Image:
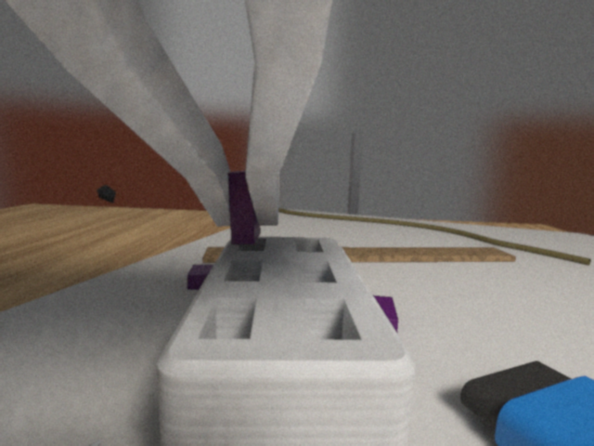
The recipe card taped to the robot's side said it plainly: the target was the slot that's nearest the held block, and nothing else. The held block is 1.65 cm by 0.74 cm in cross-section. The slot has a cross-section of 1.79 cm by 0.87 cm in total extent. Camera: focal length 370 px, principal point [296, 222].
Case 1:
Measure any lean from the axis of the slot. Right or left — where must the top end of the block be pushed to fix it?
It must be pushed to the right.

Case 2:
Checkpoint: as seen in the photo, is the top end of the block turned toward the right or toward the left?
left

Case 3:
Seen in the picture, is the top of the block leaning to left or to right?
left

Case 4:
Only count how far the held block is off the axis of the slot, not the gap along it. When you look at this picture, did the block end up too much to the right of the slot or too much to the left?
left

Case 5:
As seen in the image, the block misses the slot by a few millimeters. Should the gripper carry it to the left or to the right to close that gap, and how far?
To the right, 2.0 mm

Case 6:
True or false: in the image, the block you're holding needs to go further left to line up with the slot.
False
